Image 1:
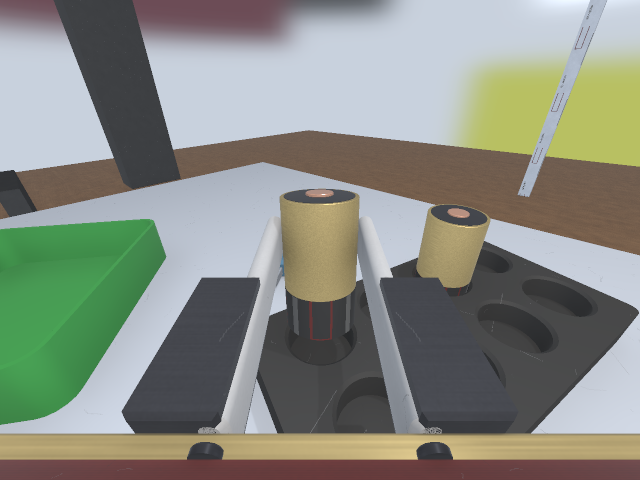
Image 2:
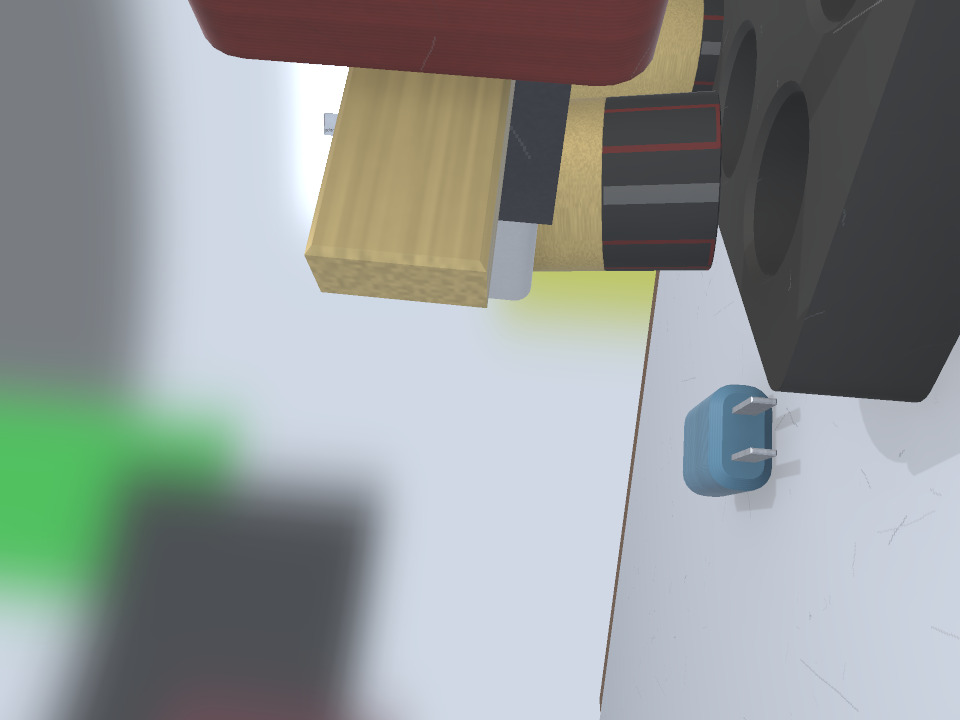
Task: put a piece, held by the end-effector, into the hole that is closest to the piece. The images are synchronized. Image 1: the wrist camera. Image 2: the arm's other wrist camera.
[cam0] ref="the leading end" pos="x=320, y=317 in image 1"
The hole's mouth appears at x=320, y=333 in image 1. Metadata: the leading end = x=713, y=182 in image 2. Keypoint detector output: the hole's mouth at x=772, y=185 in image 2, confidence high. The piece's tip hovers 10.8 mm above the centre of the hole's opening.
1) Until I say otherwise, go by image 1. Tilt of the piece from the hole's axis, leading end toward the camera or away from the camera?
Toward
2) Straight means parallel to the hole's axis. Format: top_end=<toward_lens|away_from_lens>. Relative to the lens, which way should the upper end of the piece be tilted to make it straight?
top_end=toward_lens
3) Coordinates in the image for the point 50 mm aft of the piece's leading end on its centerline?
x=319, y=220
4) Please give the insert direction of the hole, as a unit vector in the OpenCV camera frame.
[0.01, 0.87, 0.49]
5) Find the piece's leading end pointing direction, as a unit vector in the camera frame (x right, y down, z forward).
[0.01, 0.94, 0.35]
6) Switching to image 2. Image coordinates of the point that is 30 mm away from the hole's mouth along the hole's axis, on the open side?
x=611, y=176
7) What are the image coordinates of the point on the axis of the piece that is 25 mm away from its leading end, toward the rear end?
x=581, y=187
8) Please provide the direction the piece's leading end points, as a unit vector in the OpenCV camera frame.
[0.98, 0.02, -0.22]
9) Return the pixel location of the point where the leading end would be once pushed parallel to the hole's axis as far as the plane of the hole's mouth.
x=771, y=186
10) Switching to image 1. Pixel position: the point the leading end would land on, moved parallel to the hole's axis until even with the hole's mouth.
x=320, y=332
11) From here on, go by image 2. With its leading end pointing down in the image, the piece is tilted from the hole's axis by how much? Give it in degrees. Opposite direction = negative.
-5
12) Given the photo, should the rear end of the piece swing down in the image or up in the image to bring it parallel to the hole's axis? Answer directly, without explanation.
Up
